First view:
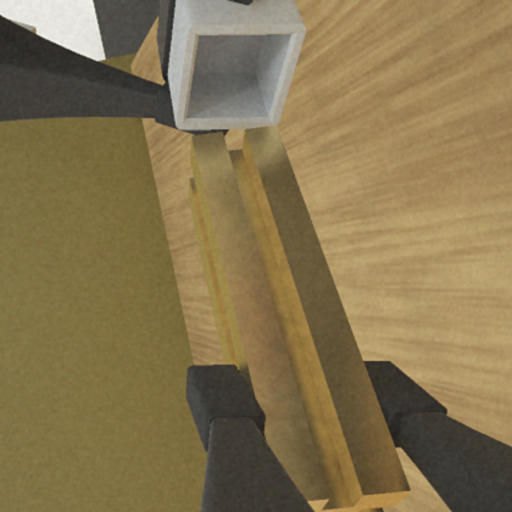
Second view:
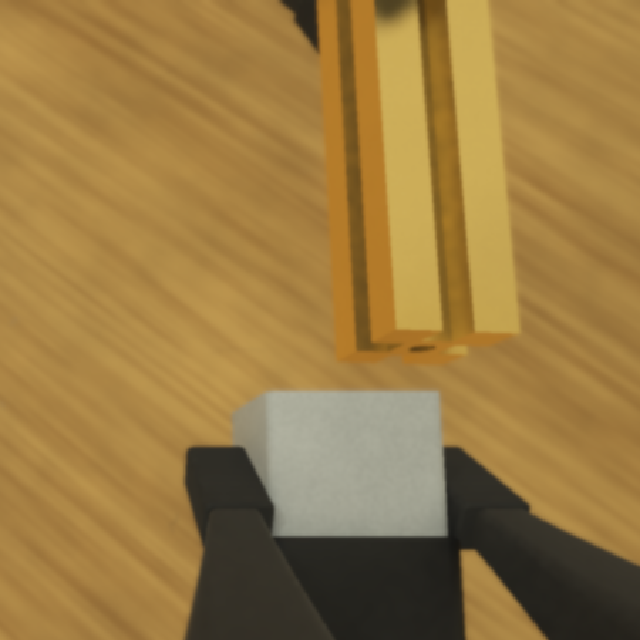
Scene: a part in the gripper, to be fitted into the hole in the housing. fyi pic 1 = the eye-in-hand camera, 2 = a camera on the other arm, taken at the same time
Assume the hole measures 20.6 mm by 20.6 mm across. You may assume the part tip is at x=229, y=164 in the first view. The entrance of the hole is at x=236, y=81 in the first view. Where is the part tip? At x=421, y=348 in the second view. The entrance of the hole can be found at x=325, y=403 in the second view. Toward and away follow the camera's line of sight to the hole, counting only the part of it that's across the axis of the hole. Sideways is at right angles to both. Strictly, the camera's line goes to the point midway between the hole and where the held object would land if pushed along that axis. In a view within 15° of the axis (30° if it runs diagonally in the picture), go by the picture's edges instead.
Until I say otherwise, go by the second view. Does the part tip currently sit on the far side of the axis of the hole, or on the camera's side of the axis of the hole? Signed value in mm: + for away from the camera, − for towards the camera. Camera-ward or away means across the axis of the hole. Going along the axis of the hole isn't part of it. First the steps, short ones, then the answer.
The second view: tip at x=421, y=348, hole at x=325, y=403
The first view: tip at x=229, y=164, hole at x=236, y=81
Let g be the gap along the axis, d the offset away from the second view's camera, and s the offset to the right in the second view
s ≈ 15.1 mm
In the second view it looks 8.4 mm out along the axis: 0.99 g - 0.14 d + 0.01 s = 8.4
In the first view it looks 17.6 mm out along the axis: 0.57 g + 0.6 d + 0.56 s = 17.6
Solving: g = 9.2 mm, d = 6.5 mm
Answer: 6.5
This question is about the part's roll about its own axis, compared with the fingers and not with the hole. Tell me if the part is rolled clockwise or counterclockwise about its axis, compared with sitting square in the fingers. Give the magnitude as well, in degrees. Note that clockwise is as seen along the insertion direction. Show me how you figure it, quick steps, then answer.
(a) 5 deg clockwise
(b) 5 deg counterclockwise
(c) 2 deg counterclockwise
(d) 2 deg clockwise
Across its tip, its midline runs from x=363, y=346 to x=477, y=350
Square in the fingers, that would run from x=361, y=348 to x=481, y=349
So it's rolled about 5° counterclockwise
Answer: b
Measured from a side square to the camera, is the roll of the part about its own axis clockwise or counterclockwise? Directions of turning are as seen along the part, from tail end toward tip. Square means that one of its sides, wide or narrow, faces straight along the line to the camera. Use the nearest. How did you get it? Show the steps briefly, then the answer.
Across its tip, its midline runs from x=363, y=346 to x=477, y=350
Square to the camera, that would run from x=357, y=355 to x=490, y=341
So it's rolled about 32° counterclockwise
Answer: Counterclockwise
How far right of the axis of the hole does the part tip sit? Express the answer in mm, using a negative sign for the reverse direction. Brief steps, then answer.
Tip at x=421, y=348, hole at x=325, y=403
Gap along the axis ≈ 9.3 mm
Pushed straight in, it lands at x=424, y=404
Its miss has a component of 99.0 px right
Scale that way ≈ 6.58 px/mm
Offset = 99.0 / 6.58 = 15.0 mm
Answer: 15.0
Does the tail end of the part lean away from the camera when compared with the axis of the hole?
Yes
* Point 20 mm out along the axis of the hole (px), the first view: x=250, y=135
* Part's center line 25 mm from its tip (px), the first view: x=250, y=238
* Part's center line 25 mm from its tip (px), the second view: x=410, y=208
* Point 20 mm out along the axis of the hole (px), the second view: x=320, y=286
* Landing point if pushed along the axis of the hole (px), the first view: x=224, y=140
